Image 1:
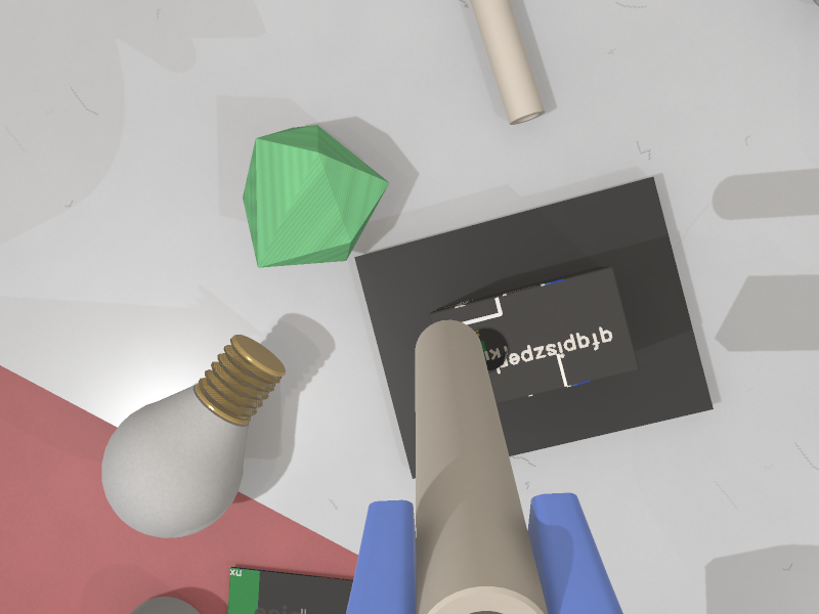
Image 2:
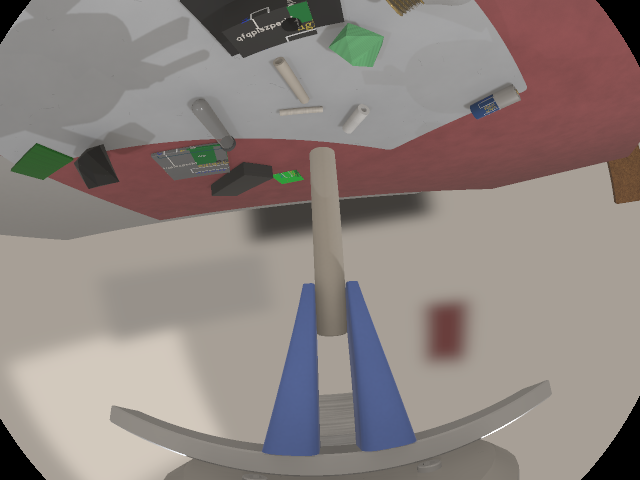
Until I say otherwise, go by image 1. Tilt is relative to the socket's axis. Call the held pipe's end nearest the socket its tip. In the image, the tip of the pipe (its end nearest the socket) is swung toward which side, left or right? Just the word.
left

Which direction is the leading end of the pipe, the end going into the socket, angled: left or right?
left

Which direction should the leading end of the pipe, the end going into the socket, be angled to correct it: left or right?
right

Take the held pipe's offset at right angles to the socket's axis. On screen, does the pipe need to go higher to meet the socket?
No

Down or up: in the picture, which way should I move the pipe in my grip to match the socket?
down

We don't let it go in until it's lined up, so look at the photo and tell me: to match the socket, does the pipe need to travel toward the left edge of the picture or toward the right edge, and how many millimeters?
Toward the right edge, 3.2 mm

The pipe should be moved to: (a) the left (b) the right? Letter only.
b

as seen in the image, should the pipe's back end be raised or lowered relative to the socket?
it should be raised.

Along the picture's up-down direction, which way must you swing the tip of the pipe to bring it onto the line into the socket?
Downward

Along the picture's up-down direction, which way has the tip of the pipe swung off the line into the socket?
Upward
